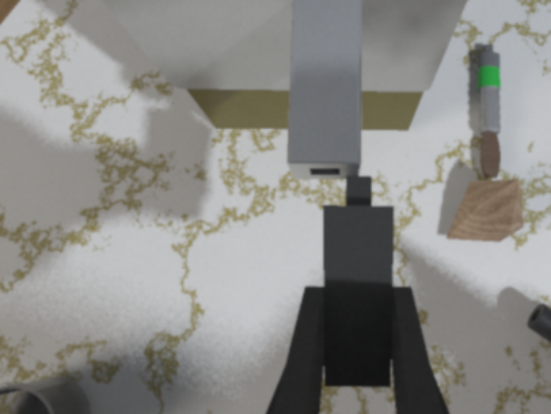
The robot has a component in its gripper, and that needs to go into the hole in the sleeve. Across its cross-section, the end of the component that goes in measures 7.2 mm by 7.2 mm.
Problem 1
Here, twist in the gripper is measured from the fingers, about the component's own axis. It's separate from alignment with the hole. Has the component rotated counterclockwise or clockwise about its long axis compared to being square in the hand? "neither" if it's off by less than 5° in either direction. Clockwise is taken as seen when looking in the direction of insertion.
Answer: neither
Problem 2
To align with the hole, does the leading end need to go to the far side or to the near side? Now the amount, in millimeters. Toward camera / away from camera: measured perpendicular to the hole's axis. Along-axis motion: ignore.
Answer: 6.4 mm to the near side
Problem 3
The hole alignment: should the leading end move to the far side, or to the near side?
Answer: Near side
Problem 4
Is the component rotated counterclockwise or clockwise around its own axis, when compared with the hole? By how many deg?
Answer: 2° counterclockwise
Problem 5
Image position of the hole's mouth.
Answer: (325,171)
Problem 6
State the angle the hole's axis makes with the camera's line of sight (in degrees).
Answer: 77
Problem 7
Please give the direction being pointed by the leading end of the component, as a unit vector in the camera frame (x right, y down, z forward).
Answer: [0.01, -0.97, 0.26]
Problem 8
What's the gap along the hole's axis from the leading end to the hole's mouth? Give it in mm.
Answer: 0.4 mm
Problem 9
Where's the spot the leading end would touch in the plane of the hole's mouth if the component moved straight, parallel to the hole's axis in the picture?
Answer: (358,177)
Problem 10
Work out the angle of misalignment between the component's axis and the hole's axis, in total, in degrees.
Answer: 0
